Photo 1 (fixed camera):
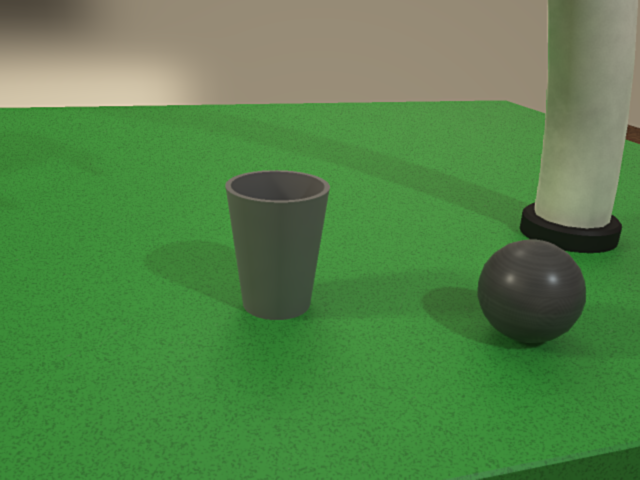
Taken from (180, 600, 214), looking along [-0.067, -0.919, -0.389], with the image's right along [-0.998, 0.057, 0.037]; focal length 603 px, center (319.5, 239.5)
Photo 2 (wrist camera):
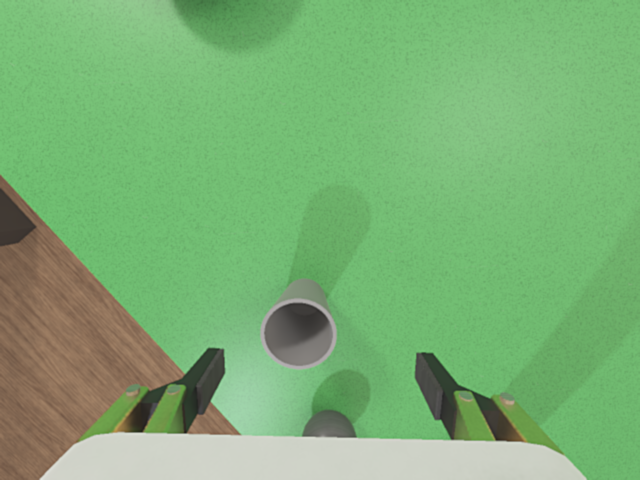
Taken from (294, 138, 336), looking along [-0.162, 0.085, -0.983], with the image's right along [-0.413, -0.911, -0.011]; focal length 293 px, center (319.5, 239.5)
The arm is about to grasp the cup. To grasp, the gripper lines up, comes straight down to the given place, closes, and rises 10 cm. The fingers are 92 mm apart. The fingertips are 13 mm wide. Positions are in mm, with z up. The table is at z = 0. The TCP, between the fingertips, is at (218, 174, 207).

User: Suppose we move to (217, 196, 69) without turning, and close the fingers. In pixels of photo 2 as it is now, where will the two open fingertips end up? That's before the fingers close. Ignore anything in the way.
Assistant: (252, 285) and (349, 287)

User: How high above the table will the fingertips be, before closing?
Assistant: 69 mm

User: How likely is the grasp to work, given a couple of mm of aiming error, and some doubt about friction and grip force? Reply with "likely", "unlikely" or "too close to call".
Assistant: unlikely

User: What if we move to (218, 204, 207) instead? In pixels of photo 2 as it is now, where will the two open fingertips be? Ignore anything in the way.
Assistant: (173, 382) and (359, 386)

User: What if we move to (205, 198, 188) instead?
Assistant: (210, 374) and (373, 378)

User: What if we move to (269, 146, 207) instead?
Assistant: (227, 242) and (432, 246)

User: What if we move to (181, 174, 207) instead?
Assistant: (259, 420) and (441, 425)
